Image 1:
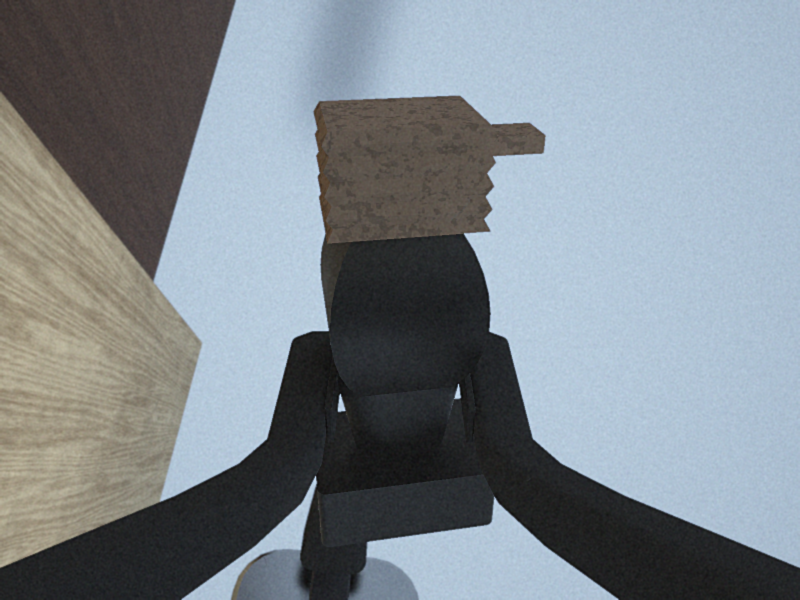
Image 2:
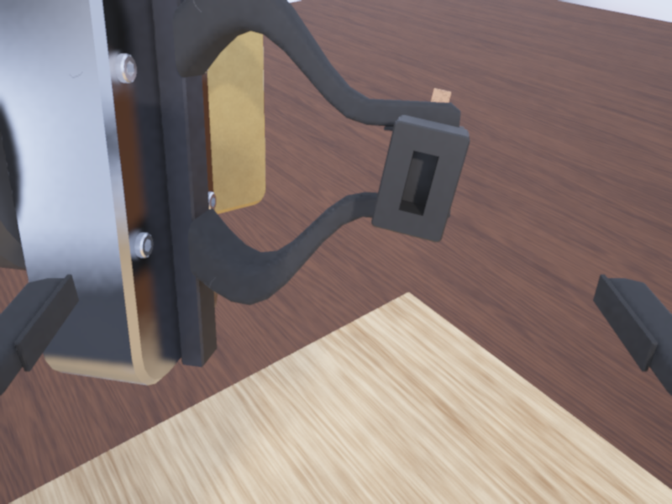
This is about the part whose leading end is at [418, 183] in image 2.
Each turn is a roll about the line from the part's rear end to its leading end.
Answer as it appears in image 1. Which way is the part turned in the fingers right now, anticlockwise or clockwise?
Anticlockwise
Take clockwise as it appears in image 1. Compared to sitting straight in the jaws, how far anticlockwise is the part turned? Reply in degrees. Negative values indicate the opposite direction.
9.8
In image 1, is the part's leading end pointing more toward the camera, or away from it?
Away
